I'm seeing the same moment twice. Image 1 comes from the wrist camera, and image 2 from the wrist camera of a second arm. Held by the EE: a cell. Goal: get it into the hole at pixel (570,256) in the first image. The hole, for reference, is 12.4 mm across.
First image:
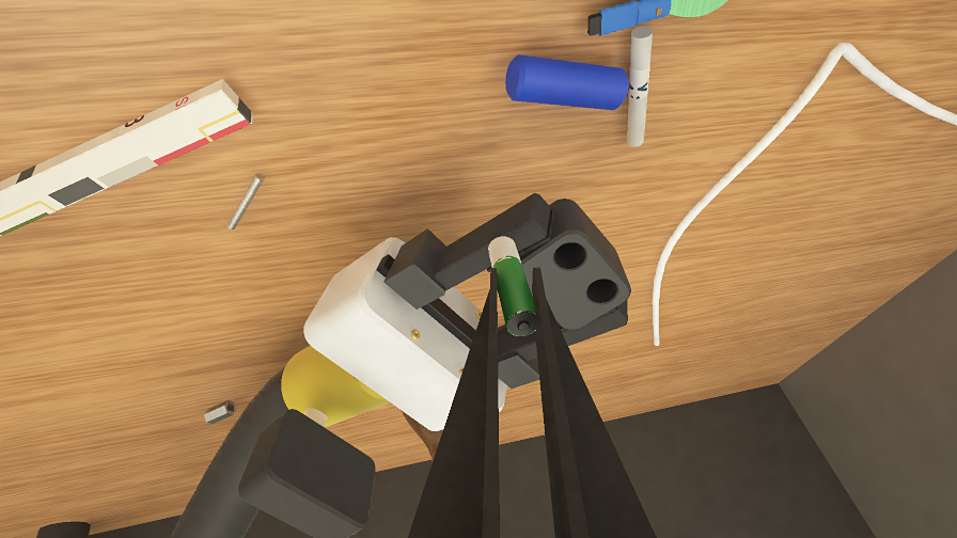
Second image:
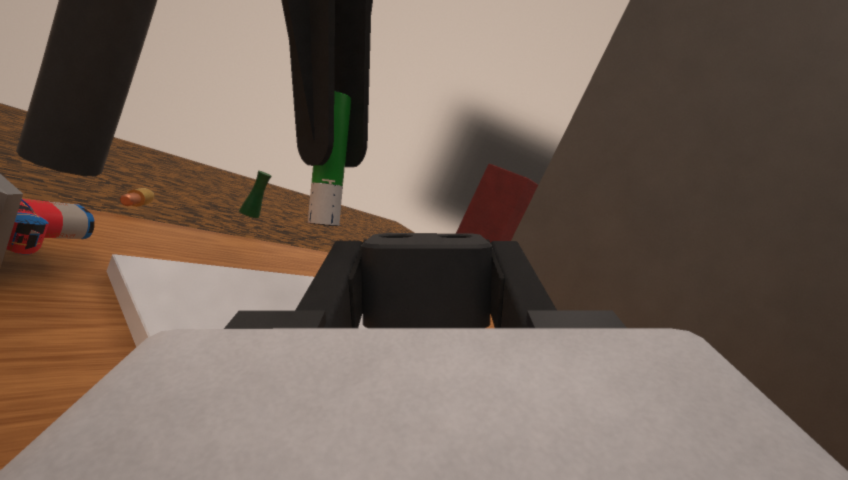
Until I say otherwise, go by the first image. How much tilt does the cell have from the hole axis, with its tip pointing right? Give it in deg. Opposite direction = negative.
-7

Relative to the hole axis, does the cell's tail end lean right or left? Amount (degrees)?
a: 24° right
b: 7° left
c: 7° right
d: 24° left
c

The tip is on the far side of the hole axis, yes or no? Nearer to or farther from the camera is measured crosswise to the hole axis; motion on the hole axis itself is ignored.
no

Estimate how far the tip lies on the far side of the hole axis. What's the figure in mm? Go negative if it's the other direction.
-12

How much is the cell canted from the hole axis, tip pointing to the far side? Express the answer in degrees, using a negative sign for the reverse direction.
-2

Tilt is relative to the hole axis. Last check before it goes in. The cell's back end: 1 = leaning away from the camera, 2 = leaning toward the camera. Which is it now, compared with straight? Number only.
1

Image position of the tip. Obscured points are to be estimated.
[501, 247]

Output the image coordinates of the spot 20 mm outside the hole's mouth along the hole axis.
[577, 286]

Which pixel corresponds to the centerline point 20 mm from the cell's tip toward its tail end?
[510, 278]

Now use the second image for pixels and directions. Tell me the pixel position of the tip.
[323, 224]

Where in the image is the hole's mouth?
[395, 235]

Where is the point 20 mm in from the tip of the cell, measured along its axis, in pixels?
[328, 166]

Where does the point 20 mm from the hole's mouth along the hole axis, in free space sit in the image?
[395, 183]

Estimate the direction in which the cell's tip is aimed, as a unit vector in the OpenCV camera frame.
[-0.10, 0.99, 0.03]

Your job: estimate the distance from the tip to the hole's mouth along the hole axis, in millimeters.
6

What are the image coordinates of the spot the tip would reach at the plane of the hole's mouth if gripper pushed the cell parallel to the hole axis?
[323, 241]

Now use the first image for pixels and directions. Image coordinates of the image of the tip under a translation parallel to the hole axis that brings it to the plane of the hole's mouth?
[501, 240]

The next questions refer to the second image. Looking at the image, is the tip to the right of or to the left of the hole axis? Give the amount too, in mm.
26 mm left
